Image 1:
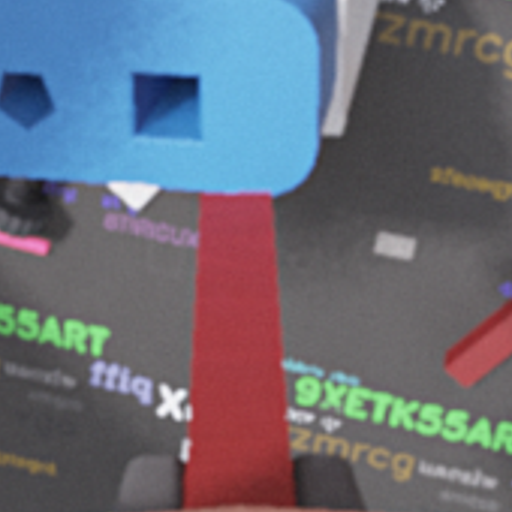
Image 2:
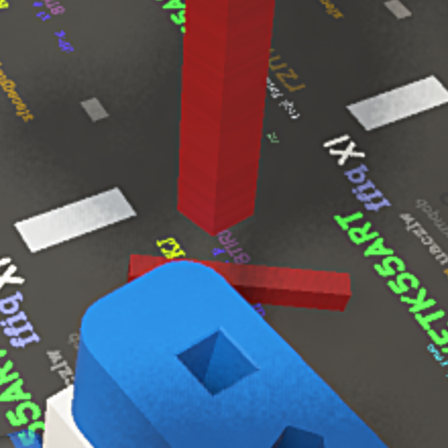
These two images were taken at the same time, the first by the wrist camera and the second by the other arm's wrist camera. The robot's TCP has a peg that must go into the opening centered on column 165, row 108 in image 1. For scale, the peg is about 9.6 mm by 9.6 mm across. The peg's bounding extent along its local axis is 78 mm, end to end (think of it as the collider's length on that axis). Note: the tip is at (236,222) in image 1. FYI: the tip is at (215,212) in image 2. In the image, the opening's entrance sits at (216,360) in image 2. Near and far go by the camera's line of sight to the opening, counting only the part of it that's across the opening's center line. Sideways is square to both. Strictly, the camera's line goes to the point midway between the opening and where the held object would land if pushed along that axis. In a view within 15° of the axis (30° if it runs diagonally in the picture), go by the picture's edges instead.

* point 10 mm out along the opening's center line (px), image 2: (226,330)
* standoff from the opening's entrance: 22.9 mm
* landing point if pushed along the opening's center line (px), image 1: (263,158)
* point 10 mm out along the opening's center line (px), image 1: (149,131)
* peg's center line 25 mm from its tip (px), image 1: (237,319)
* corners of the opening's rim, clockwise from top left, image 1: (130,73), (199,77), (200,142), (134,138)
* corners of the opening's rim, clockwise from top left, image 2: (176,354), (220,328), (257,367), (213,394)
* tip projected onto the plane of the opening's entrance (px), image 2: (195,288)
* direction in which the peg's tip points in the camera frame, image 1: [-0.01, -0.45, 0.89]

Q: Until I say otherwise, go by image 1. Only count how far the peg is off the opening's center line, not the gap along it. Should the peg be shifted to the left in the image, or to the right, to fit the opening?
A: It should be shifted to the left.

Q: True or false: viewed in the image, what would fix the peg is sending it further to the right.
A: False

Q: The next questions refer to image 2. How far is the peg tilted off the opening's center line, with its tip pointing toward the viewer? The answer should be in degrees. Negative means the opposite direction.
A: +7
